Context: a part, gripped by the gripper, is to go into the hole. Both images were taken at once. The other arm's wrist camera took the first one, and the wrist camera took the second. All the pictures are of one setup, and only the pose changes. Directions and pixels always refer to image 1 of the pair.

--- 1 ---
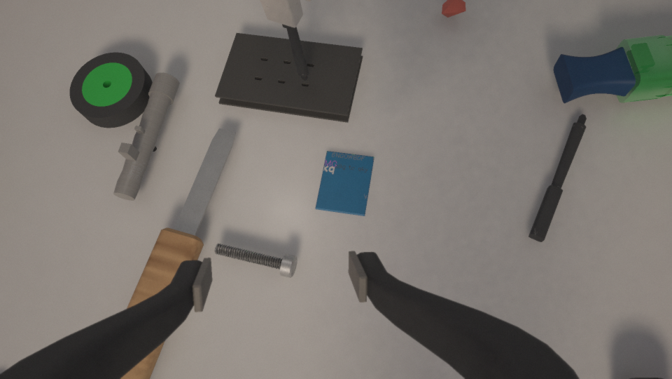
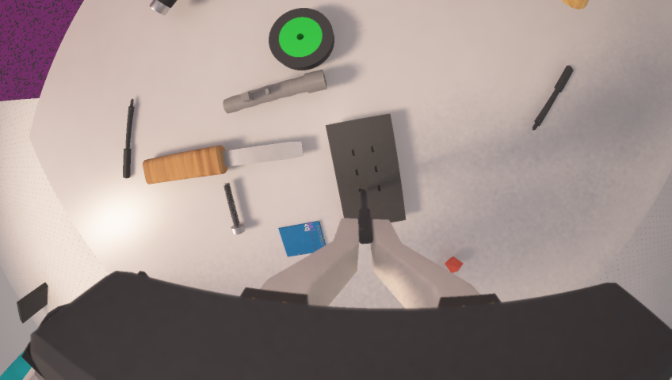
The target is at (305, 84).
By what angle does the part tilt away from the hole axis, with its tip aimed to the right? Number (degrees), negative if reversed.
0
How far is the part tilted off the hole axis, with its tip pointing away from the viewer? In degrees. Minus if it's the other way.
1
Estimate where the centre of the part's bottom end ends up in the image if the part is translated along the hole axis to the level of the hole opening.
(305, 81)

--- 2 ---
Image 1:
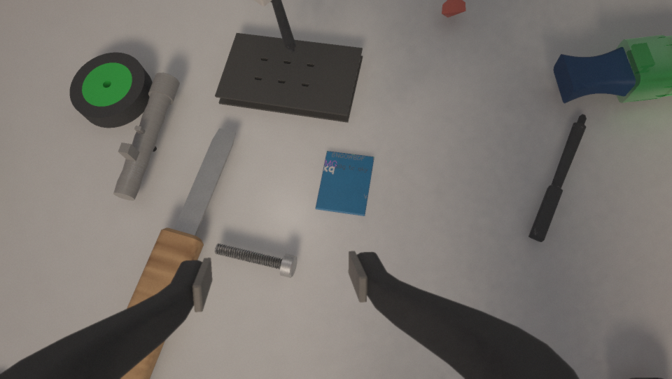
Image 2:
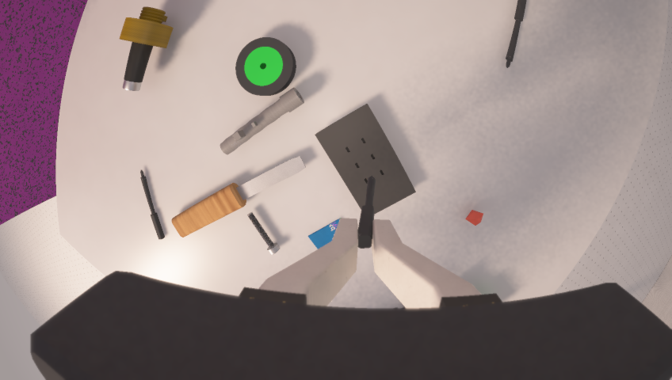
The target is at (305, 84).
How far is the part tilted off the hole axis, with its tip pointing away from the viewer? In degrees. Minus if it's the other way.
8
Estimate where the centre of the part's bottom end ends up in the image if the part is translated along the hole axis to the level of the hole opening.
(297, 73)

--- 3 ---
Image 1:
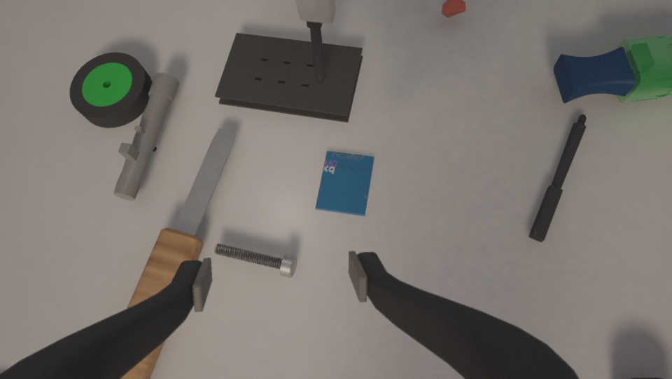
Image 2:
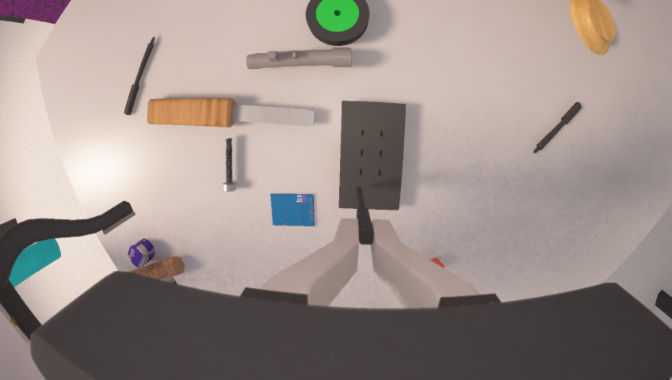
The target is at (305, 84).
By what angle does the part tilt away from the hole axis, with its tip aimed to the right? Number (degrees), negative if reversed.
-3
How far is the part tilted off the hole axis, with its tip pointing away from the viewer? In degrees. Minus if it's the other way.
0
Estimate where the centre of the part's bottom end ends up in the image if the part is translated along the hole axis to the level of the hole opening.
(321, 90)

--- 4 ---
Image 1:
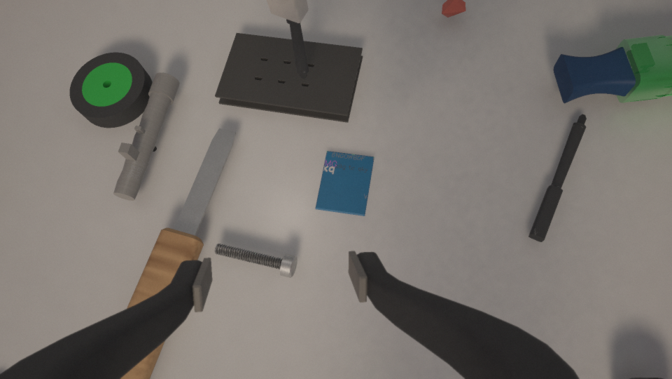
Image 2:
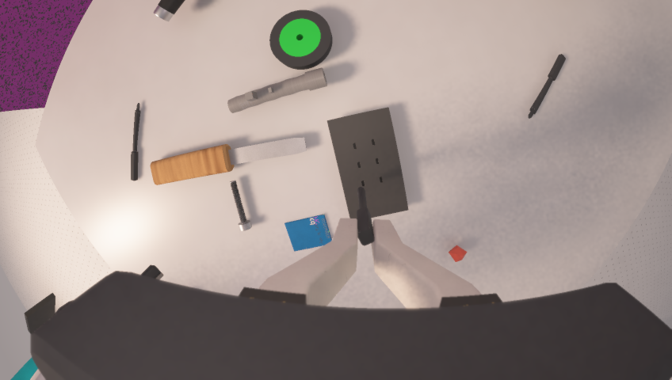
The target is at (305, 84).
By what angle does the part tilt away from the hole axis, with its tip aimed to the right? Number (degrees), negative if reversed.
-2
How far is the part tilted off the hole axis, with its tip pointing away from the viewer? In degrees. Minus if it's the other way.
1
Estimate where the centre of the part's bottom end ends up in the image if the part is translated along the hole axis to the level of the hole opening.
(306, 87)
